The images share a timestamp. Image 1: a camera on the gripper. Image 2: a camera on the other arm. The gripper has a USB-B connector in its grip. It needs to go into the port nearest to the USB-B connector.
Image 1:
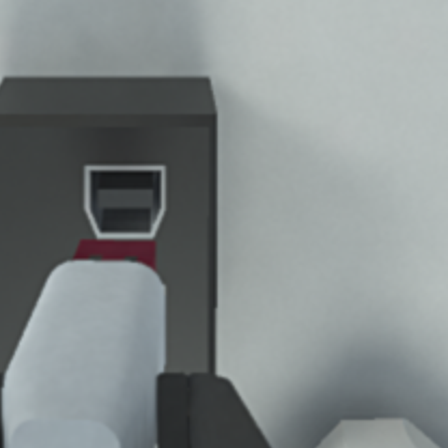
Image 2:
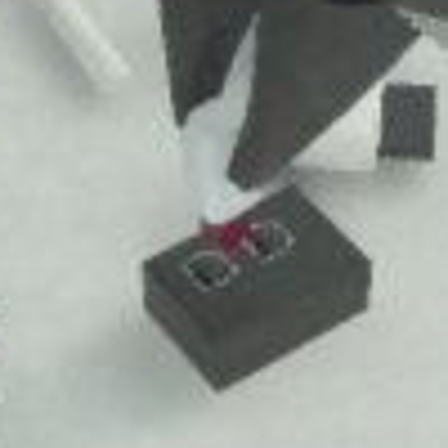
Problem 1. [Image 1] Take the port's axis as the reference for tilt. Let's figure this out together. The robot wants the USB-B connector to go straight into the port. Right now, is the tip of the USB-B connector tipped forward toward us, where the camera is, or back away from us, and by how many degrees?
Back away from us, 6 degrees.

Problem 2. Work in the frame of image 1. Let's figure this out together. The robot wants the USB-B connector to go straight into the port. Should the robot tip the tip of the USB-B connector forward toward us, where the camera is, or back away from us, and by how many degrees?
Forward toward us, 6 degrees.

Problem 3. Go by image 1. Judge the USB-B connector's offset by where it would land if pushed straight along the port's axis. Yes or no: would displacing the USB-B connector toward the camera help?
Yes

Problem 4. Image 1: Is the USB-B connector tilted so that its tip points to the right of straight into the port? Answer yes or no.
yes
